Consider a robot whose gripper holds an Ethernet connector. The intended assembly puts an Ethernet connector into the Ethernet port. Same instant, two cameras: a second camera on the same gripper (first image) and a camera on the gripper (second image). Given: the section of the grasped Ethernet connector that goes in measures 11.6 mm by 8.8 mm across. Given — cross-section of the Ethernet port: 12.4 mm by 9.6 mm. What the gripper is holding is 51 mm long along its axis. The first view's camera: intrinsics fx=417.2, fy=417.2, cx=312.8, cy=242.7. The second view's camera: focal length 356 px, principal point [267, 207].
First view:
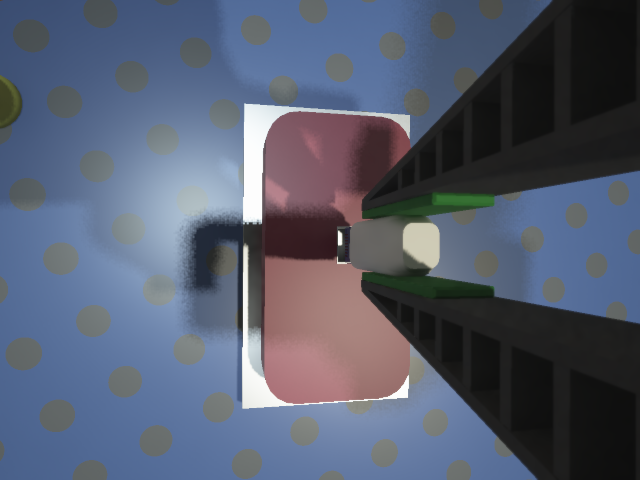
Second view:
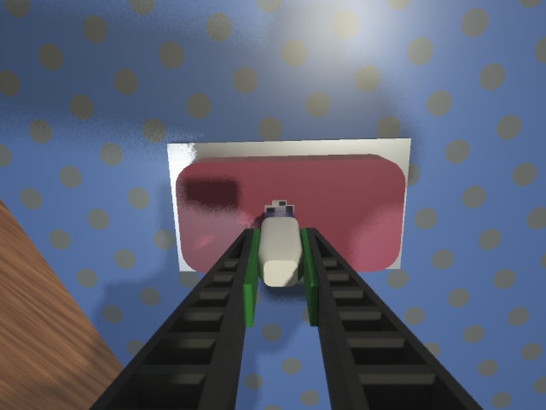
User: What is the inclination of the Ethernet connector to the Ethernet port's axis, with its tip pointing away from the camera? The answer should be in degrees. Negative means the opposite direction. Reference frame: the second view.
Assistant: 0
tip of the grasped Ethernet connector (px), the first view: [354, 245]
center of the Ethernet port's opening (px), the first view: [347, 244]
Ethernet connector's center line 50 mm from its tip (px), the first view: [419, 245]
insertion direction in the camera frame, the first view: [-0.19, 0.00, 0.98]
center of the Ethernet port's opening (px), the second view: [279, 213]
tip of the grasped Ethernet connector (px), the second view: [279, 219]
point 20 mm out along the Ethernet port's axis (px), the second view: [279, 228]
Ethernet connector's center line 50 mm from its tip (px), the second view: [280, 272]
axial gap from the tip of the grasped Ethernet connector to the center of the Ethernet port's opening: 8.2 mm
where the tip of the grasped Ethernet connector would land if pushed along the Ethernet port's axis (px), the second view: [279, 213]
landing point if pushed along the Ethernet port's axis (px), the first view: [347, 245]
